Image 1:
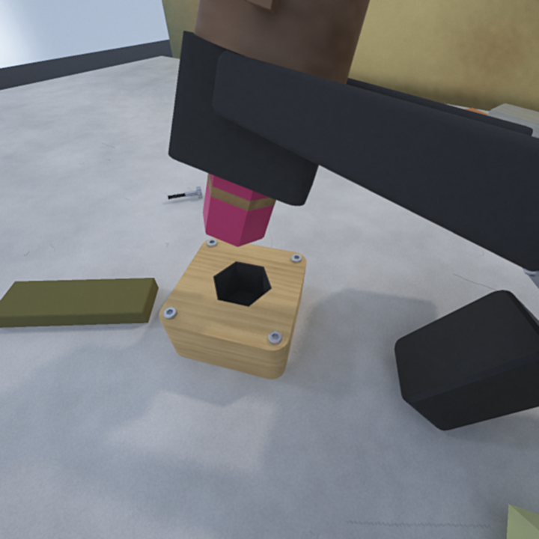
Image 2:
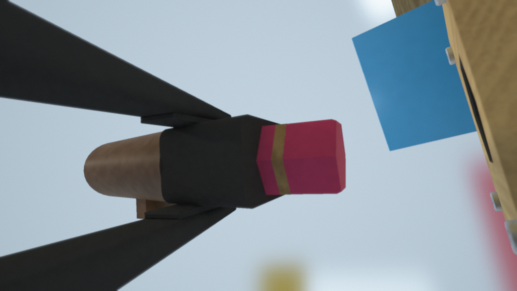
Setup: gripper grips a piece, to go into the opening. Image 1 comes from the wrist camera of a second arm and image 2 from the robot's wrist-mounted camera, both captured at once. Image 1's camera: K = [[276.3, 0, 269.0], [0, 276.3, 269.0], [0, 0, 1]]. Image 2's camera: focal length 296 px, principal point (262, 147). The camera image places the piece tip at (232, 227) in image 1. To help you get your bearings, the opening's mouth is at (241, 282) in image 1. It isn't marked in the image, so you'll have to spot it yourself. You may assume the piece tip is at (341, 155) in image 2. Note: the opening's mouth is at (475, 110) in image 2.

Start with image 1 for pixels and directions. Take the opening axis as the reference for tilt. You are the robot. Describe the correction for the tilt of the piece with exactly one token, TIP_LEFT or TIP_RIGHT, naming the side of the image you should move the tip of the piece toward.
TIP_RIGHT
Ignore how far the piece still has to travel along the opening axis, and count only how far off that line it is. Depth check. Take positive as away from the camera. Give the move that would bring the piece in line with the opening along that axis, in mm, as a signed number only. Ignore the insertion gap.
+3
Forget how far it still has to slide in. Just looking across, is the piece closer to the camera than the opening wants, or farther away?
closer
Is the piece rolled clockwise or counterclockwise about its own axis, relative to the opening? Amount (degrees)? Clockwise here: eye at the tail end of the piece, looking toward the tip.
clockwise, 2°
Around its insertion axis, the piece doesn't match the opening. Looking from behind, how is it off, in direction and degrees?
Clockwise by 2°
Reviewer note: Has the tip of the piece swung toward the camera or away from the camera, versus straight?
The tip has swung 4° toward the camera.
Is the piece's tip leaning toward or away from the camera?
It's leaning toward the camera.
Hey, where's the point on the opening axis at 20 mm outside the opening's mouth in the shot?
(239, 251)
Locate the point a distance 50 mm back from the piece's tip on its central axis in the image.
(268, 71)
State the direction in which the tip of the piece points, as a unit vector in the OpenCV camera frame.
[-0.27, 0.73, 0.63]
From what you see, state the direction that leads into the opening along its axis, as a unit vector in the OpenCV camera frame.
[-0.01, 0.68, 0.73]
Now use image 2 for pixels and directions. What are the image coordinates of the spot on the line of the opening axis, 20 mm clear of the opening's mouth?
(389, 133)
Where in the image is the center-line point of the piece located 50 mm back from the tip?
(202, 163)
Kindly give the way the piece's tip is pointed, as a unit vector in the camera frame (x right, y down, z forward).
[0.93, -0.07, -0.37]
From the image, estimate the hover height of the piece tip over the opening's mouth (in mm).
35 mm
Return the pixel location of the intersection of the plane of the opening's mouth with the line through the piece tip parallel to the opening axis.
(478, 122)
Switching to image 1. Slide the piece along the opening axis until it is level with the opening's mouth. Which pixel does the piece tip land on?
(239, 286)
